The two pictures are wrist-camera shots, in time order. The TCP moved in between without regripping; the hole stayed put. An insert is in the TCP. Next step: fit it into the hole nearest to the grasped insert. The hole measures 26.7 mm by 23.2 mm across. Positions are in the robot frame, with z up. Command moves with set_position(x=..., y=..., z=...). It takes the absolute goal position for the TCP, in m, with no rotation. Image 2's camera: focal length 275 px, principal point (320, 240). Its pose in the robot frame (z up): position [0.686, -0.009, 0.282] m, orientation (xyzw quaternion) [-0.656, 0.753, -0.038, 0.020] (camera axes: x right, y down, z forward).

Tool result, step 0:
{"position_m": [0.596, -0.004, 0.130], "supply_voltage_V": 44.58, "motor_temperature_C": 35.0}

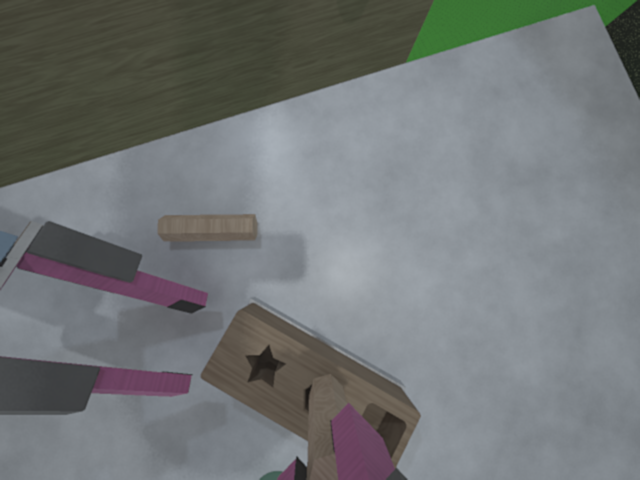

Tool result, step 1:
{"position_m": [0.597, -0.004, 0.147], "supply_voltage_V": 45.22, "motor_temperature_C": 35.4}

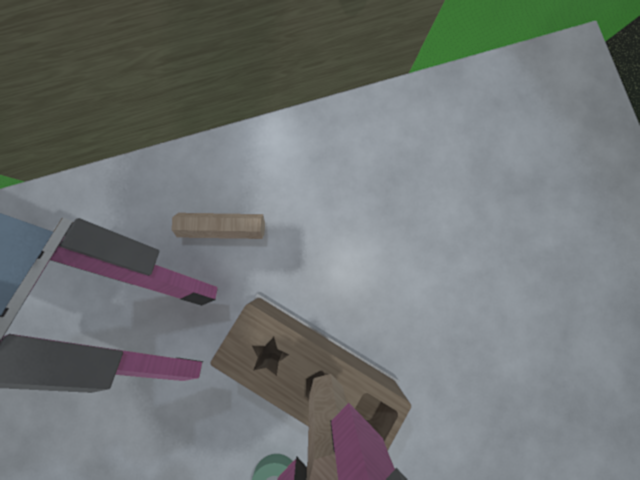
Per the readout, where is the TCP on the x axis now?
0.597 m

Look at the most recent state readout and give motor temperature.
35.4 C

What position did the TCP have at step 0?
[0.596, -0.004, 0.130]
